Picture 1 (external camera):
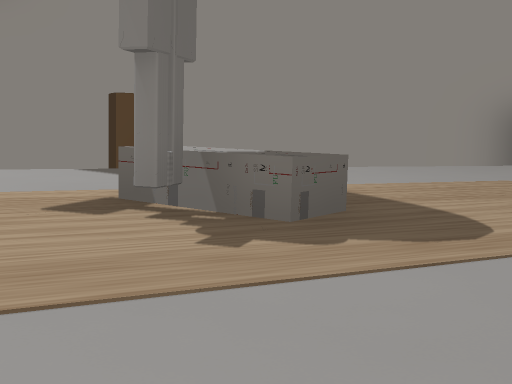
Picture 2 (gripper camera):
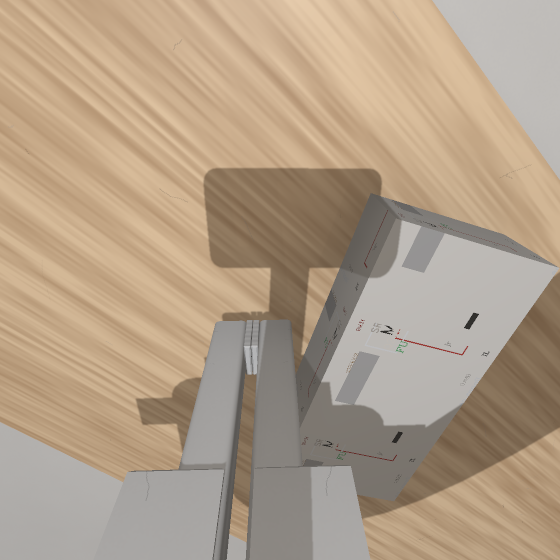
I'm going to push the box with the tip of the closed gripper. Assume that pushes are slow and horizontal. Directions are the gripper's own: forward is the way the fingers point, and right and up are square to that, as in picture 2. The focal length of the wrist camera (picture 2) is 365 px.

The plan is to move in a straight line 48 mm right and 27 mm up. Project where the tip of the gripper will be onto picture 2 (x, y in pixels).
(379, 268)

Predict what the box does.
It slides, and turns clockwise by about 20° (seen from above).

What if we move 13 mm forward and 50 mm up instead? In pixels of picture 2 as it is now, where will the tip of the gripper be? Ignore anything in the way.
(248, 201)

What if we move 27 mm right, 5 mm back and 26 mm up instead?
(324, 279)

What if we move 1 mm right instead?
(257, 332)

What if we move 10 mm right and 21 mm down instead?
(280, 373)
